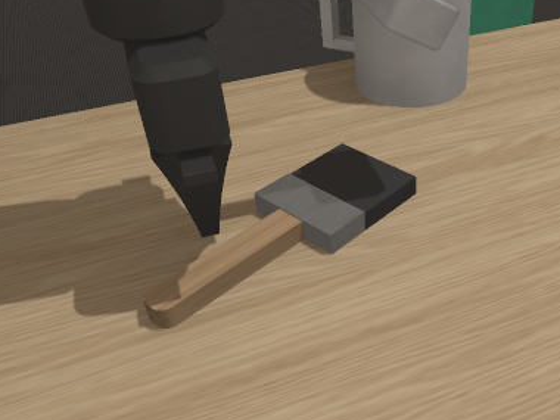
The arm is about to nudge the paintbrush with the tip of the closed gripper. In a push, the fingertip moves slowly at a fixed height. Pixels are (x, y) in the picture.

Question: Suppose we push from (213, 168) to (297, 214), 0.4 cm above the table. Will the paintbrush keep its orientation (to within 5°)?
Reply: Yes.
